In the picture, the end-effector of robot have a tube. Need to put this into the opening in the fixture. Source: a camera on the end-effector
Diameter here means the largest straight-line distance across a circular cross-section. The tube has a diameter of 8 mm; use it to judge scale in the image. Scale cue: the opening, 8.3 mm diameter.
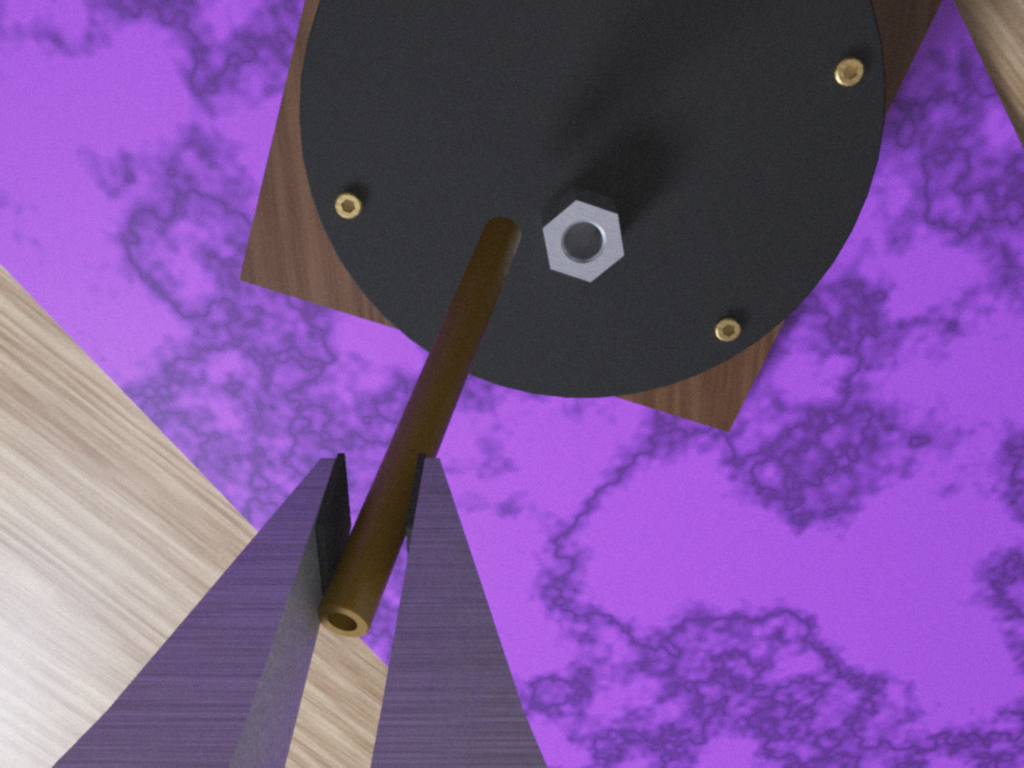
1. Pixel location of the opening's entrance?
(583, 241)
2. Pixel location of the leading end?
(502, 232)
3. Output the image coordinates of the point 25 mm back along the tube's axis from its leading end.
(471, 307)
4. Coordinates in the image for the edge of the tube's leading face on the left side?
(484, 231)
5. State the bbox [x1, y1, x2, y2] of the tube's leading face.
[484, 216, 521, 248]
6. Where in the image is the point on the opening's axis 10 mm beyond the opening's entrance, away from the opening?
(586, 257)
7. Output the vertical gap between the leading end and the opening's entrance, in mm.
3
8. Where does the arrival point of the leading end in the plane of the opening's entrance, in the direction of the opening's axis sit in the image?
(502, 228)
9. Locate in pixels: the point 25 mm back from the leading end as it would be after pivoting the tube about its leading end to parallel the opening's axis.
(500, 273)
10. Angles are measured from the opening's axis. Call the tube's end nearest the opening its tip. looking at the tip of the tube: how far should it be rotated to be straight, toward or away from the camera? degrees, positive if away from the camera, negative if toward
+17°
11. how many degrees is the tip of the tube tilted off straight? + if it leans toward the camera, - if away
+17°
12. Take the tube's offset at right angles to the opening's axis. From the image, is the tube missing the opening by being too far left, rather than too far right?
Yes
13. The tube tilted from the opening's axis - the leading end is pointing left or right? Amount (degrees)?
14° right
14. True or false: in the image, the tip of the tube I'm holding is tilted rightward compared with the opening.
True
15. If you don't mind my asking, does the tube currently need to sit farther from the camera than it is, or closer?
farther
